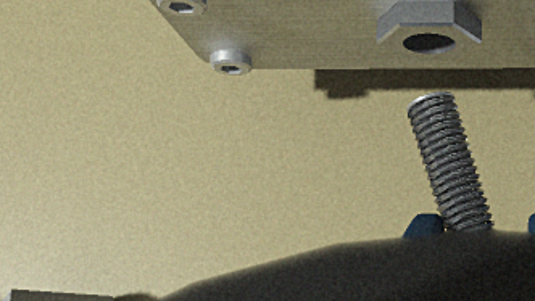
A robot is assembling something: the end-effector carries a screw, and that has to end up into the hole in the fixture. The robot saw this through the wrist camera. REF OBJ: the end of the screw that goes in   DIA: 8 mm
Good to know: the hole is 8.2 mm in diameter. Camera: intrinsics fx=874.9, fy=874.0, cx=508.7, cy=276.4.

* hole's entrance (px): [429, 44]
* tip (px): [429, 101]
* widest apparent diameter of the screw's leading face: 49 px
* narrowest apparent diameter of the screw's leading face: 16 px
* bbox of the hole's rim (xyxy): [402, 33, 455, 54]
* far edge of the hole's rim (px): [429, 54]
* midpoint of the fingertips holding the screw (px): [486, 254]
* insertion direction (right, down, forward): [-0.02, -0.99, 0.13]
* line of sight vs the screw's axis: 71 degrees
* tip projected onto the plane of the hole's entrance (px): [429, 43]
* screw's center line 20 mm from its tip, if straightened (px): [430, 229]
